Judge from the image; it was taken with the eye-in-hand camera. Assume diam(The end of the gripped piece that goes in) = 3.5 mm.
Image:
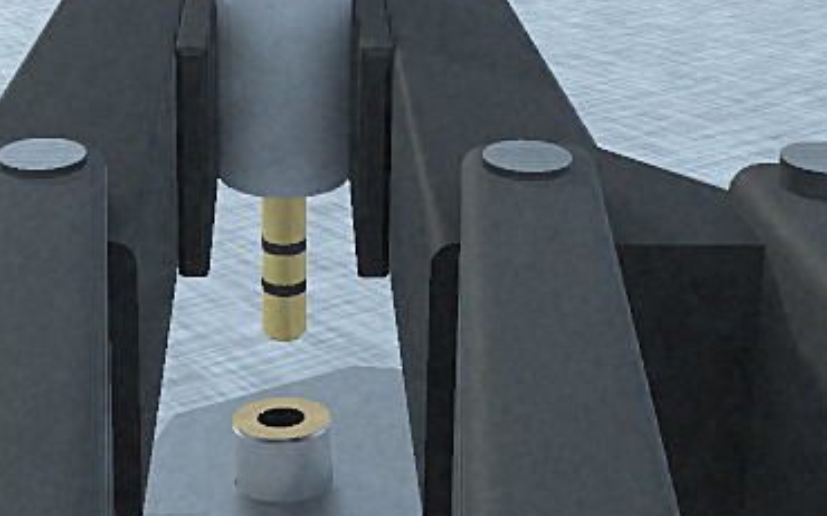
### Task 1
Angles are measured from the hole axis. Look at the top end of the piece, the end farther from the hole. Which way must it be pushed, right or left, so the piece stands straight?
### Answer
Left

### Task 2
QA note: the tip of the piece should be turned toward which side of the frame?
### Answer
Right

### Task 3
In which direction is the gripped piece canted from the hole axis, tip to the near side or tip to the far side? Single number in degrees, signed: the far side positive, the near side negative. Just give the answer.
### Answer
6

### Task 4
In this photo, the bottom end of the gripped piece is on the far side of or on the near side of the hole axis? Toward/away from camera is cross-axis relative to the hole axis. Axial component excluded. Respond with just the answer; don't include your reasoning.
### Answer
Near side

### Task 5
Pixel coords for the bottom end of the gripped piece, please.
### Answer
(284, 334)

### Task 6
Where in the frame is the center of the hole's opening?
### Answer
(281, 418)

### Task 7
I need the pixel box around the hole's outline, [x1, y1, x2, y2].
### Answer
[257, 407, 305, 428]

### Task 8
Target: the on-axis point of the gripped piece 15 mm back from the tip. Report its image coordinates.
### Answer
(284, 160)

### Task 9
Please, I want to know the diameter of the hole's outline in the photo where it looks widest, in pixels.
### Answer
48

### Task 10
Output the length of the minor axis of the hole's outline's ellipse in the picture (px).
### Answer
20

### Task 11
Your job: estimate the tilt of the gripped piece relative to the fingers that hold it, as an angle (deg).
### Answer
89

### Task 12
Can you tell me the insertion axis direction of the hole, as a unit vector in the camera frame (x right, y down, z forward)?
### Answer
[0.05, 0.98, 0.20]

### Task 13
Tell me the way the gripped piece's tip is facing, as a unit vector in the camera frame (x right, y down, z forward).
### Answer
[0.01, 0.96, 0.29]

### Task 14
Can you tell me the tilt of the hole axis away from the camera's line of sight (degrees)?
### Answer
66

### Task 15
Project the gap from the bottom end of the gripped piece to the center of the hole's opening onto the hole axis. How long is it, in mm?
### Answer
10 mm

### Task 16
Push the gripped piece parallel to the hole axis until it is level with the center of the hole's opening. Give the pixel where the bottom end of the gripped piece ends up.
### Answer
(289, 445)

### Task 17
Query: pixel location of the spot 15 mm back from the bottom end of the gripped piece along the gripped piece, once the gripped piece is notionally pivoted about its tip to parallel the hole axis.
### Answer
(276, 154)
